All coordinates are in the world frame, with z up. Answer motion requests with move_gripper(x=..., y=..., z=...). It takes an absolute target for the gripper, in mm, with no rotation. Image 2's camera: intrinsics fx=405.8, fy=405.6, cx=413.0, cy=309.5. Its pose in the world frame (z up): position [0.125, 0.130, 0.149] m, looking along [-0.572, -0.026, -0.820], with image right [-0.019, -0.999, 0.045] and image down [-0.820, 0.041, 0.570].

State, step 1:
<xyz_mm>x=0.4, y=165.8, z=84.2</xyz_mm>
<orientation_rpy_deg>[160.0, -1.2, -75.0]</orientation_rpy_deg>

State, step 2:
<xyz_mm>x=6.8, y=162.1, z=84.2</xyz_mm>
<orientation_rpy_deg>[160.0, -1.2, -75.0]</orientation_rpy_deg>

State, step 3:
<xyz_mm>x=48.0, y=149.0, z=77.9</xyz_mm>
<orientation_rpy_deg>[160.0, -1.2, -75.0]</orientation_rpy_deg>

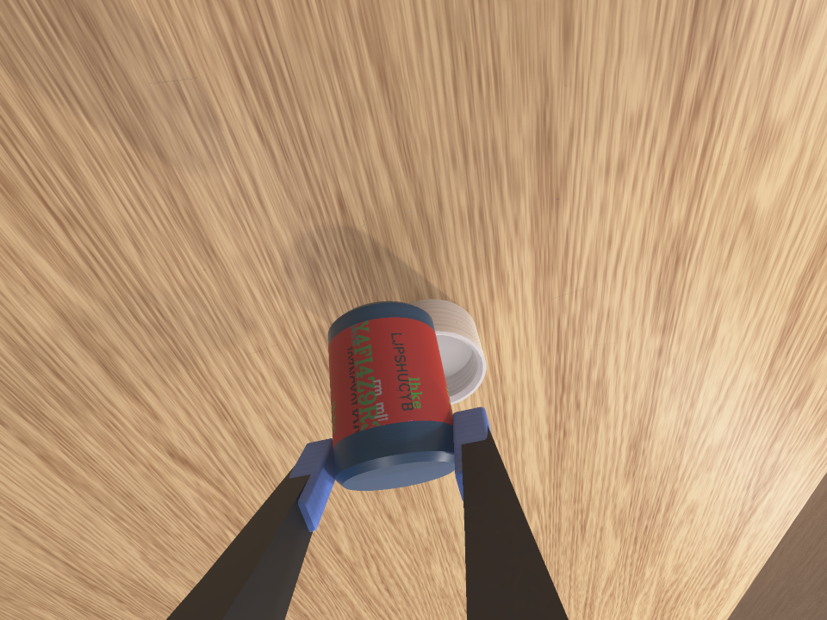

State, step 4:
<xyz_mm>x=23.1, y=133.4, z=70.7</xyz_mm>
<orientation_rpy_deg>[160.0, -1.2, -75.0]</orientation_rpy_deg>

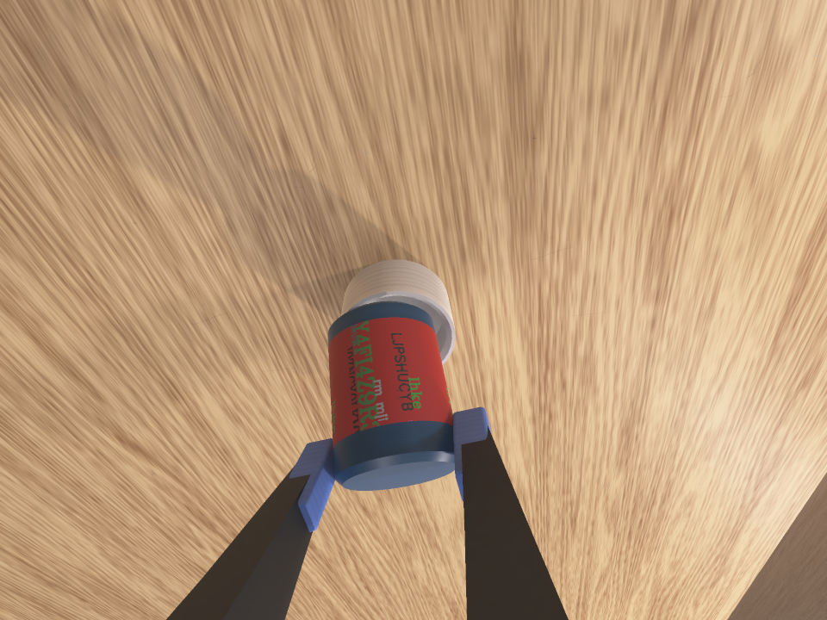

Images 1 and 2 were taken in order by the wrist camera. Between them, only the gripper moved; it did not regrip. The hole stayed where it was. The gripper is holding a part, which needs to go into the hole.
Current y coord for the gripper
133.4 mm
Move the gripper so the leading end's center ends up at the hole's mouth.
move_gripper(x=7.7, y=128.2, z=59.3)
